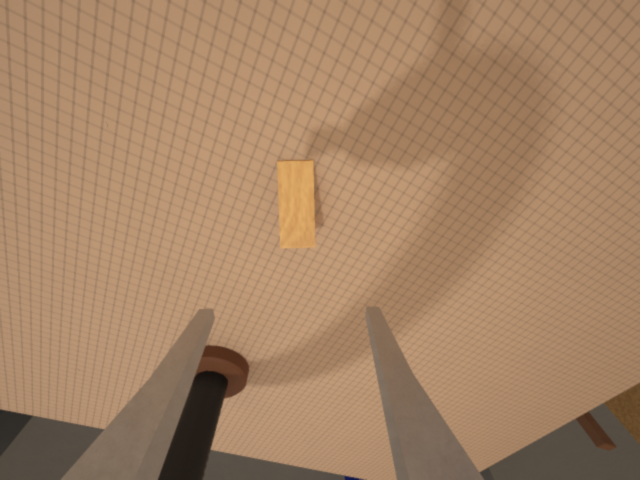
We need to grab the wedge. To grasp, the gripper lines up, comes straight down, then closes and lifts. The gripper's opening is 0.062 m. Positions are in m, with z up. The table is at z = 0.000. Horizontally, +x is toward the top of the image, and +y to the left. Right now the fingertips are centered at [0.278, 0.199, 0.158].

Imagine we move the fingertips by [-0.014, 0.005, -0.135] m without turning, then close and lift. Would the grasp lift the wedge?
No

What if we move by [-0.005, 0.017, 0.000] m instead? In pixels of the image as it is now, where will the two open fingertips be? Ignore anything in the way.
[174, 322] and [324, 320]

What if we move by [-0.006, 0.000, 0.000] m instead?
[216, 323] and [364, 321]
